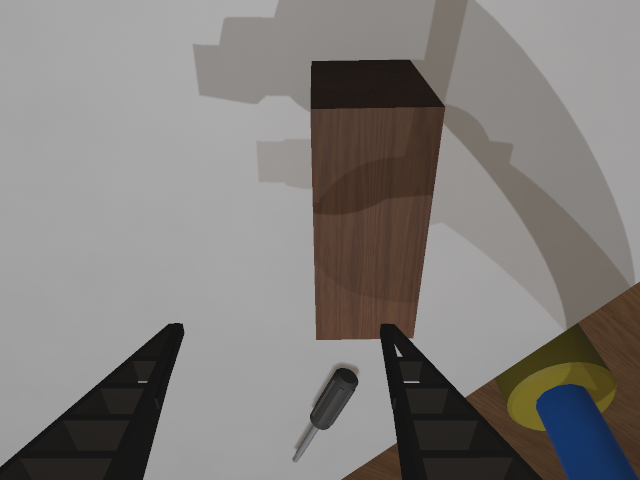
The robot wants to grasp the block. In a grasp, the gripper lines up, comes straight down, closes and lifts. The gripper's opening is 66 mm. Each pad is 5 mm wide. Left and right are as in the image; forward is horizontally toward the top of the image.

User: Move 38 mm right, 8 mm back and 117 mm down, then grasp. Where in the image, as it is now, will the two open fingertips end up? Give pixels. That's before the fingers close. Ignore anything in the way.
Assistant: [303, 188] and [421, 189]

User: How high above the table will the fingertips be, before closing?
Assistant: 37 mm

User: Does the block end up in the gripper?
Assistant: Yes.

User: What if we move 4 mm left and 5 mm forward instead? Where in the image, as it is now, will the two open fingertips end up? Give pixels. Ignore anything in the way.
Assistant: [170, 317] and [370, 318]

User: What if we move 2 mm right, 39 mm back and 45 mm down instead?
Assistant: [223, 319] and [365, 320]

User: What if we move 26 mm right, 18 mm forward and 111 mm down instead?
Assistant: [279, 147] and [407, 148]

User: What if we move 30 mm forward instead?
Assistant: [167, 254] and [387, 255]

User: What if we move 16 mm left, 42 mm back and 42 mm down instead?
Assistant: [185, 329] and [329, 329]

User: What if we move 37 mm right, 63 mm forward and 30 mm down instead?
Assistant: [291, 113] and [500, 115]

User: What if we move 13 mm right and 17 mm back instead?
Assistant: [227, 361] and [412, 361]

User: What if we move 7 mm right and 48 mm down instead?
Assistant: [226, 247] and [383, 247]
